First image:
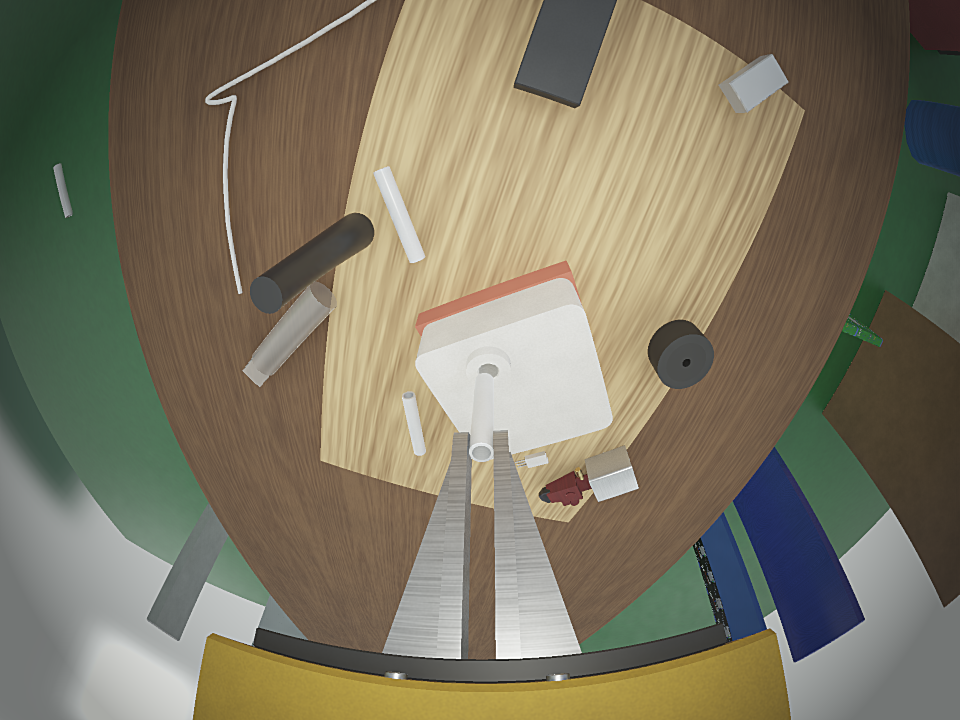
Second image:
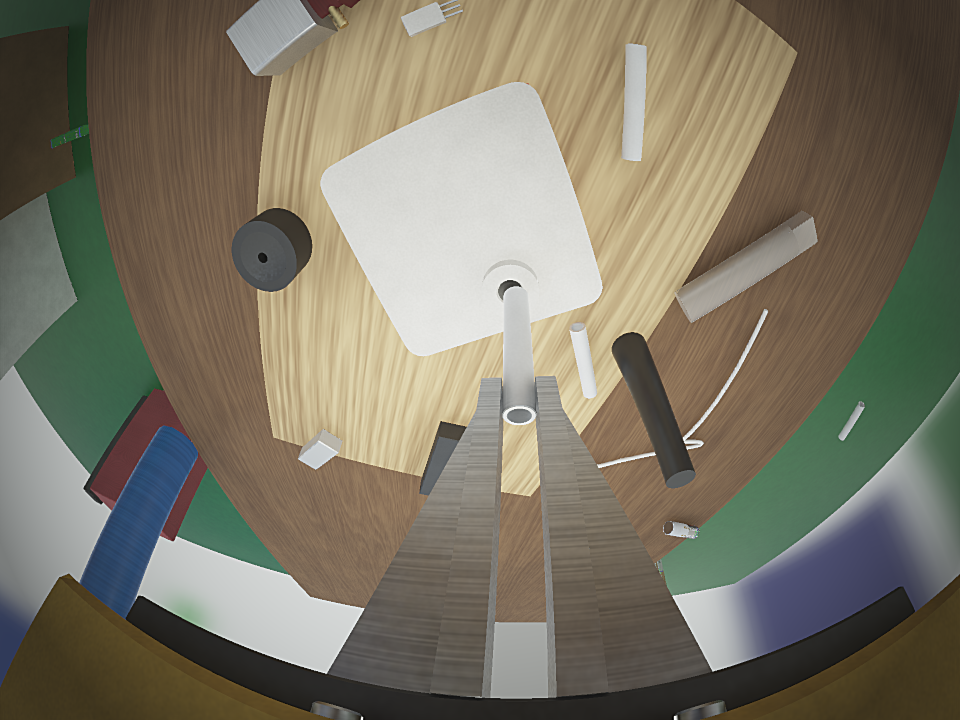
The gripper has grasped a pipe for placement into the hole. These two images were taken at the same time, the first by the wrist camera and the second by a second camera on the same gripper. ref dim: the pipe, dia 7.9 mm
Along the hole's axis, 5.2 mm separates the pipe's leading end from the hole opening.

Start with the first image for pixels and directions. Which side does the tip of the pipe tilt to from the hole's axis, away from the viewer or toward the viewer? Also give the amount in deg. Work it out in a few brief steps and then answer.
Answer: Tip at (484, 381)
30 mm back along its center line: (482, 422)
If it were straight, that would be at (484, 436)
The difference has a component of 11.7 px toward the viewer
At about 1.89 px/mm, that's 11.7 / 1.89 = 6.2 mm
Its tail end leans asin(6.2 / 30) = 12° that way, so its tip points away from the viewer
Final answer: Away, 12°
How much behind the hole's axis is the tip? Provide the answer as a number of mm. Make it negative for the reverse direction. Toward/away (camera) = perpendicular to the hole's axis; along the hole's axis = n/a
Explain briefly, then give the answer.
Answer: The first image: tip at (484, 381), hole at (488, 372)
The second image: tip at (516, 296), hole at (510, 292)
Let g be the gap along the axis, d the offset away from the first image's camera, and s the offset to the right in the first image
s ≈ -1.7 mm
In the first image it looks 3.9 mm out along the axis: 0.63 g + 0.77 d + 0.01 s = 3.9
In the second image it looks 1.5 mm out along the axis: 0.39 g - 0.92 d - 0.04 s = 1.5
Solving: g = 5.3 mm, d = 0.7 mm
Final answer: 0.7
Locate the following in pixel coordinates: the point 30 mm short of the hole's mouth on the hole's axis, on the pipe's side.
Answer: (488, 424)
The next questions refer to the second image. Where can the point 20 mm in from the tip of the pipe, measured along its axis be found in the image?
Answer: (517, 338)
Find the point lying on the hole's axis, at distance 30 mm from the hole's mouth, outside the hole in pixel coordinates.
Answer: (510, 337)
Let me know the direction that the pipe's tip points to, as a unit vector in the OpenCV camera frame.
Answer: [0.05, -0.71, 0.70]
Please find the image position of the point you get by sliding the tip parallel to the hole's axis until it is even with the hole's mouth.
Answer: (515, 290)
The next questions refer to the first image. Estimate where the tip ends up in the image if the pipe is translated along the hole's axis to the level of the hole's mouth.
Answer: (484, 373)
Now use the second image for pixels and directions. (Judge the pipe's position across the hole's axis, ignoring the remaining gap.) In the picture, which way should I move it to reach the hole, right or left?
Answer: left
